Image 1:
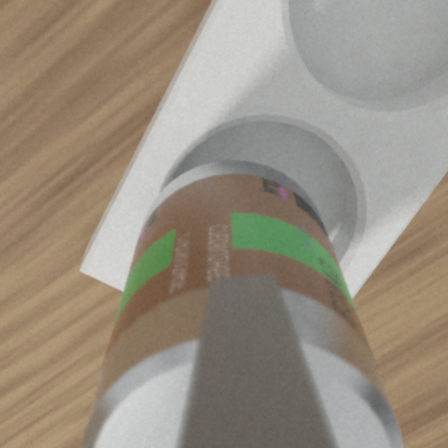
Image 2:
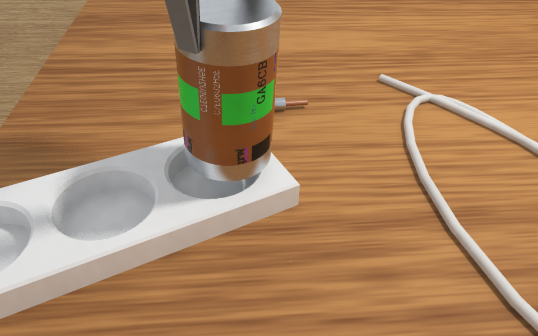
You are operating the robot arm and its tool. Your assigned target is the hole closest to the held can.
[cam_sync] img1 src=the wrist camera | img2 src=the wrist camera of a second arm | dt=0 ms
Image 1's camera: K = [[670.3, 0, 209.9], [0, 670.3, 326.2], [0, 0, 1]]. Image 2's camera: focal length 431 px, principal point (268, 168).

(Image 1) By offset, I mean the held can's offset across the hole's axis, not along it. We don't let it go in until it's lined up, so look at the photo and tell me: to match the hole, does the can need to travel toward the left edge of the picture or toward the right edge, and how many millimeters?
Toward the right edge, 9 mm
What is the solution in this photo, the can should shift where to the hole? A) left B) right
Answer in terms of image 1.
B
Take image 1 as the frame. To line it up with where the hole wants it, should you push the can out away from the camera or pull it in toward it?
Pull in
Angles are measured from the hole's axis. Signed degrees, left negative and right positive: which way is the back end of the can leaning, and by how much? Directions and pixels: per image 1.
-3°
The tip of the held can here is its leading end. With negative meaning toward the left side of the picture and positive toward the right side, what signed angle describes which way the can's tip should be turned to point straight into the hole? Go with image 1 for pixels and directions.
-3°
